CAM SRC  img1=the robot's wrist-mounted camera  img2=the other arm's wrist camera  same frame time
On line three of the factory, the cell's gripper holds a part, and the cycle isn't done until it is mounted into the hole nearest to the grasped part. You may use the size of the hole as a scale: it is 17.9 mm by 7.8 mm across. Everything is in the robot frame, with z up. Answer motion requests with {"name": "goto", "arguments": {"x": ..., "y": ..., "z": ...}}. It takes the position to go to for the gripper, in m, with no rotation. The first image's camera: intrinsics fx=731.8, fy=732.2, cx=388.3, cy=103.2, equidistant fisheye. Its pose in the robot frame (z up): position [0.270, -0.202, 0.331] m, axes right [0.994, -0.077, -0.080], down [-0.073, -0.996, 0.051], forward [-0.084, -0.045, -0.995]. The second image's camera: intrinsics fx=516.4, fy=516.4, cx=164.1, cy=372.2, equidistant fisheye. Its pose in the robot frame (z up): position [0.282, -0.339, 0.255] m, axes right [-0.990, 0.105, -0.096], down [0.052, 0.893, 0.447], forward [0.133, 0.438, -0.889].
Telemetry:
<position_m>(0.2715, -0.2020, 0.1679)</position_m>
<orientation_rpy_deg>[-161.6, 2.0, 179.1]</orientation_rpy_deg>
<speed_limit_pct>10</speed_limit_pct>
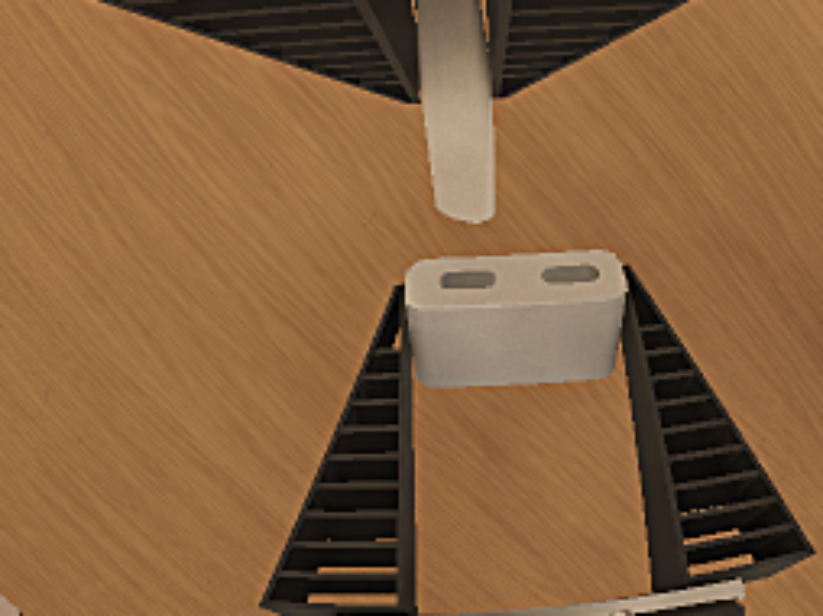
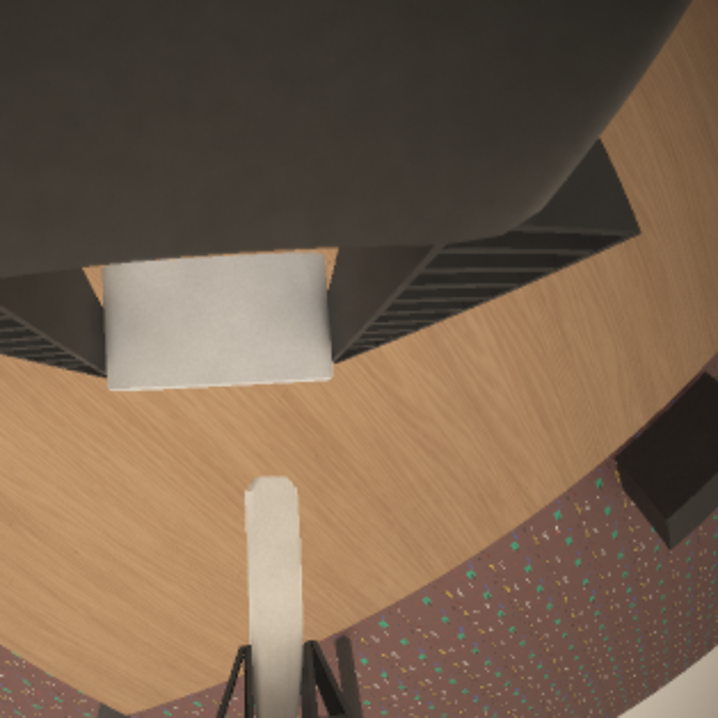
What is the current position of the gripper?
(0.2715, -0.2020, 0.1679)
